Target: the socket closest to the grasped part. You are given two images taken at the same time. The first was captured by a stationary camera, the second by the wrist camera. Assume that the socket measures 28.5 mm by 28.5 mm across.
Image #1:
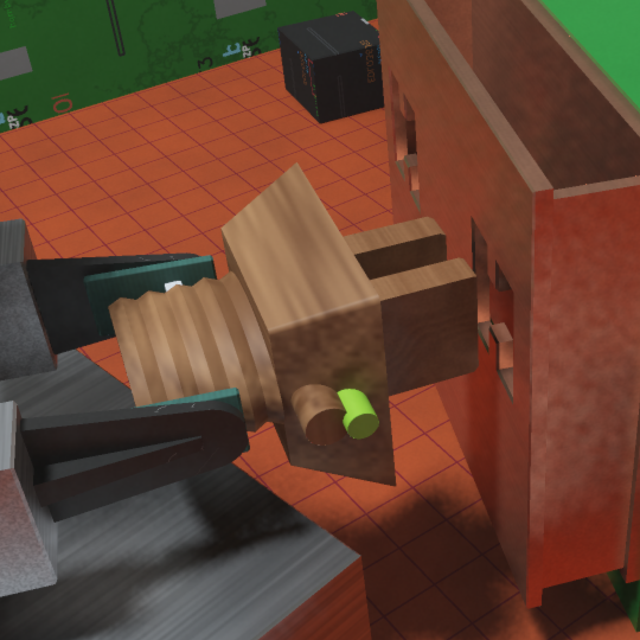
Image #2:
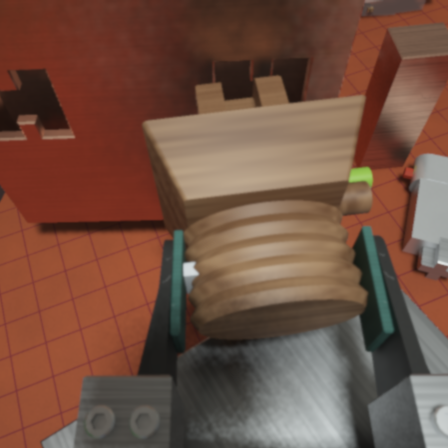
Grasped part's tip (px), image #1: [456, 292]
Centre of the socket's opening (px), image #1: [492, 309]
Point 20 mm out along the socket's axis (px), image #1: [400, 327]
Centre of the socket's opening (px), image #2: [259, 98]
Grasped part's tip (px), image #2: [236, 111]
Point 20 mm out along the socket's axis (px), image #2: [263, 145]
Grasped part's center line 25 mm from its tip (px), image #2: [249, 172]
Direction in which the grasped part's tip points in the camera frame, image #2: [-0.11, -0.85, 0.51]
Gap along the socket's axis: 6 mm
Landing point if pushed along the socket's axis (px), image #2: [236, 98]
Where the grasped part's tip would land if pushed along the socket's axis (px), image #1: [481, 287]
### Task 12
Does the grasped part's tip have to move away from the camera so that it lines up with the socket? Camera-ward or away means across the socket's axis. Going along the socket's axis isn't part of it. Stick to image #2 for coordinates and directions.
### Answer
Yes
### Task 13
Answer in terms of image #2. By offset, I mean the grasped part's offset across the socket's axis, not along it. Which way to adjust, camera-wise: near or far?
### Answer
Far.
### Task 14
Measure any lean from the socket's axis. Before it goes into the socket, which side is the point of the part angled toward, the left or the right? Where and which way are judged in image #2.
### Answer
It's angled toward the left.
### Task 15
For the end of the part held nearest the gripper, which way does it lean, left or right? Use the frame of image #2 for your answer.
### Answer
right
